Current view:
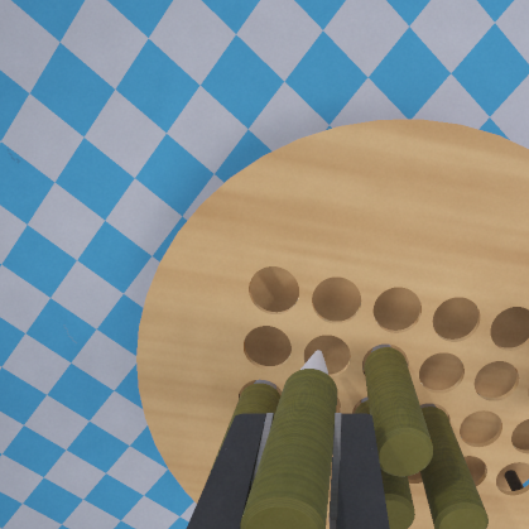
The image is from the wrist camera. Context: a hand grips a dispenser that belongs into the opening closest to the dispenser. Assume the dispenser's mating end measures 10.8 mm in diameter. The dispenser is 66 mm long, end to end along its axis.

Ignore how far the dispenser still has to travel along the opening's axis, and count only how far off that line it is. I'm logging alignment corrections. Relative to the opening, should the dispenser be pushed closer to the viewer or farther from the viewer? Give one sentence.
It should be pushed farther from the viewer.
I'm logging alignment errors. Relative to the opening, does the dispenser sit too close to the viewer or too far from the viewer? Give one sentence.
It sits too close to the viewer.
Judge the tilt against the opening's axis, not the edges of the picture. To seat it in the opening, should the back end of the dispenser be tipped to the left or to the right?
right
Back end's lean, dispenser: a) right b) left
b
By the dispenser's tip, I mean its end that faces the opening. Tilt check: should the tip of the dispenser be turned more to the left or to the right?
left
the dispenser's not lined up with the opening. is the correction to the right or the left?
to the right
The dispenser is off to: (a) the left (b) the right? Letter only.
a
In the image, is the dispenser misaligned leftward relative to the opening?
Yes
